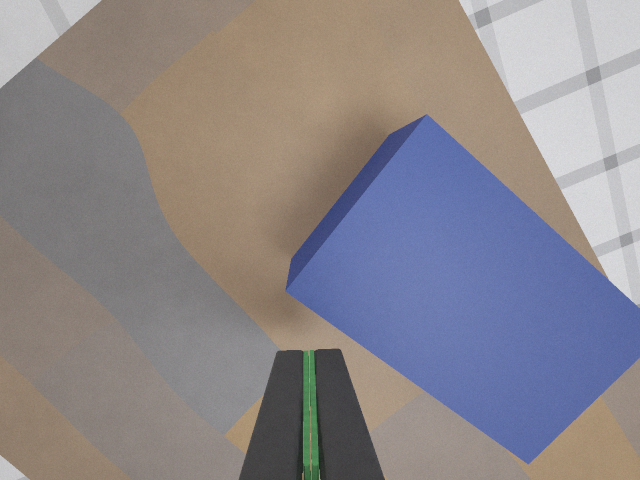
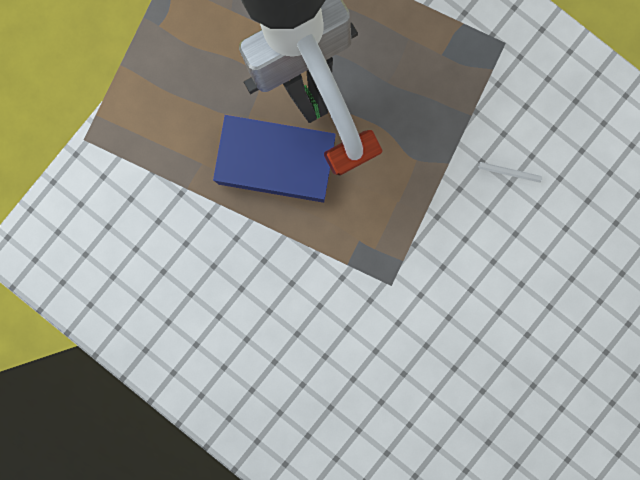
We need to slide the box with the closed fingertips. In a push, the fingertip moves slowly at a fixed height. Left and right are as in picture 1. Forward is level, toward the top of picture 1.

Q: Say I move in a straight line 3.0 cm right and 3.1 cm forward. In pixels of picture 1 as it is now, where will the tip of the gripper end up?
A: [400, 289]

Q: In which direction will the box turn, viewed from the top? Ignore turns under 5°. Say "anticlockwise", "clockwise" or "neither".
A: clockwise

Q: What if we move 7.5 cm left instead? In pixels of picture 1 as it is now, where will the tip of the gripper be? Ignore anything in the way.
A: [82, 383]
